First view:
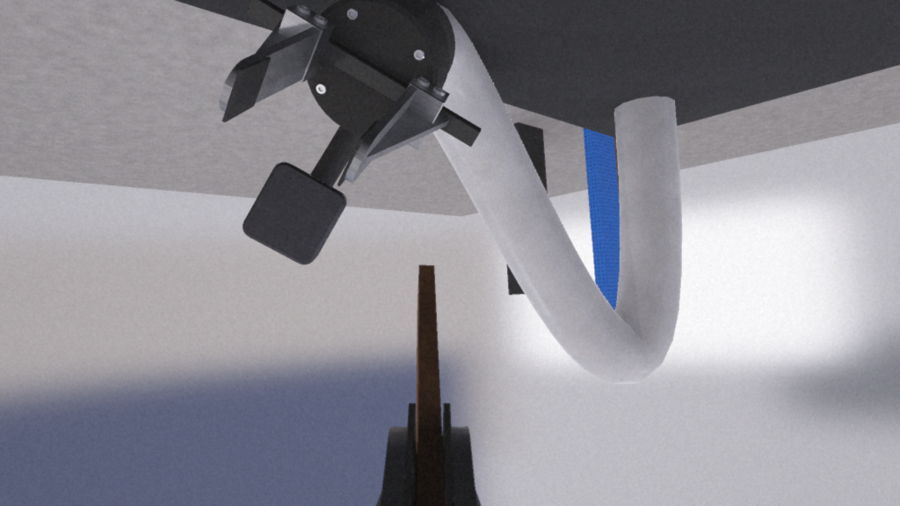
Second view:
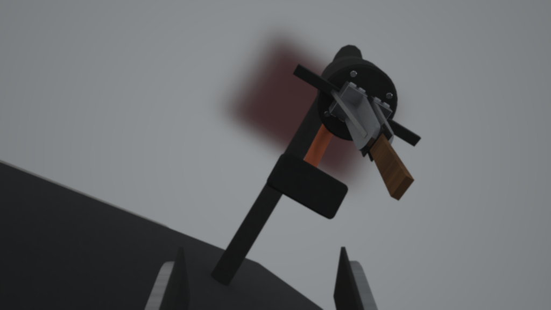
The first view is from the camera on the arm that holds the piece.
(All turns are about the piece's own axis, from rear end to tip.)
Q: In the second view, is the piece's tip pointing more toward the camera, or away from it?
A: Toward
